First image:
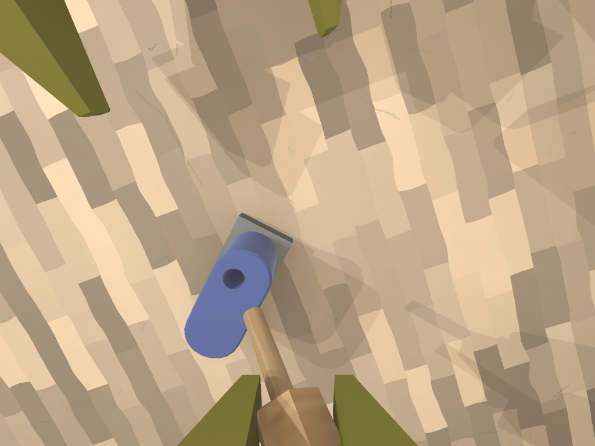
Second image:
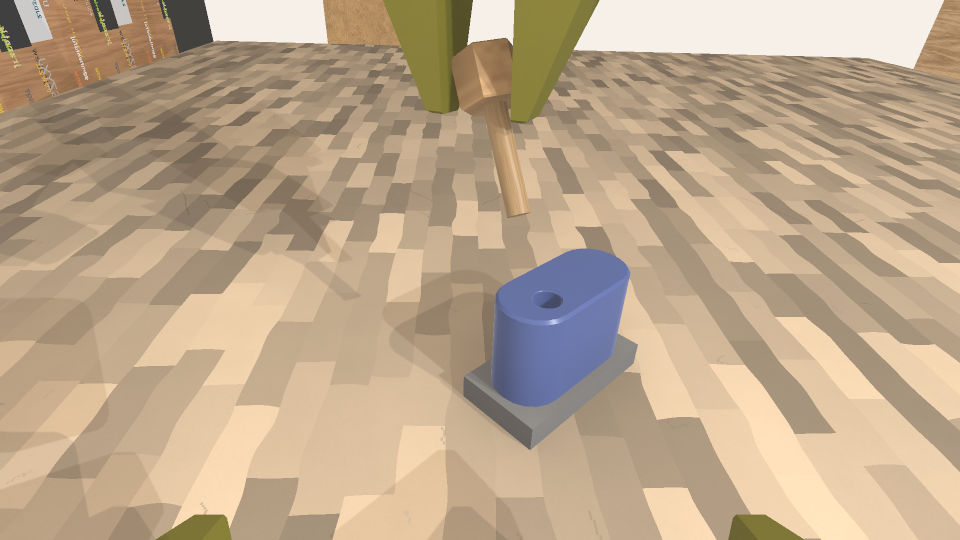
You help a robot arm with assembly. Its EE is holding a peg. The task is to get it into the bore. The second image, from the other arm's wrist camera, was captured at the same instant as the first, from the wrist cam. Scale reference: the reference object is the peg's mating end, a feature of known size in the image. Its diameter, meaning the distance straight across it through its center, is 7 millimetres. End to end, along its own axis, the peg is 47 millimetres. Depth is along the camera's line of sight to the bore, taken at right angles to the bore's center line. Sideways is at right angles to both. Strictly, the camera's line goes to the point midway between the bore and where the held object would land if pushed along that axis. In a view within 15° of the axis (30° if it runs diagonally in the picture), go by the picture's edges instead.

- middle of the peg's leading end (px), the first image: (253, 314)
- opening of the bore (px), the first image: (233, 279)
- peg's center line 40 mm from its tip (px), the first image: (297, 437)
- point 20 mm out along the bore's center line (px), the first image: (222, 300)
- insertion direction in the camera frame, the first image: [0.00, -0.20, 0.98]
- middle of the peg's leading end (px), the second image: (518, 215)
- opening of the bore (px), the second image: (547, 299)
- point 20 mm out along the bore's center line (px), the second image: (554, 241)
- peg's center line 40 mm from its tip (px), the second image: (488, 78)
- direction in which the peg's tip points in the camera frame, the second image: [0.22, 0.98, 0.02]
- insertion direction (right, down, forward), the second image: [-0.03, 0.85, 0.52]
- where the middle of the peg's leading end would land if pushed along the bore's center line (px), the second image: (513, 287)
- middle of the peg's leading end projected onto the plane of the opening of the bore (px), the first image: (261, 285)

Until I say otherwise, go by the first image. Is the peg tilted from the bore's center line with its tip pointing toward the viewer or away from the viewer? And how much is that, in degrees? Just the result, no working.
toward, 15°

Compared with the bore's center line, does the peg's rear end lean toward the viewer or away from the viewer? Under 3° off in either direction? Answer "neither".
away

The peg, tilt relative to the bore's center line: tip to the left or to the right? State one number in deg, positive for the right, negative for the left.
-30

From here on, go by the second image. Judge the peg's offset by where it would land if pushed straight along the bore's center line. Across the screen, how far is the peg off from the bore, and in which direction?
11 mm to the left

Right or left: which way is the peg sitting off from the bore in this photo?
left

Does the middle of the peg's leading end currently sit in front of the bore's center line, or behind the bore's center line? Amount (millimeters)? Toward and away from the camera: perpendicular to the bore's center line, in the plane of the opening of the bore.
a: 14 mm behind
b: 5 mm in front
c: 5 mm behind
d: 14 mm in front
c

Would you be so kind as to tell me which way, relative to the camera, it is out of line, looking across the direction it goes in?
Away from the camera
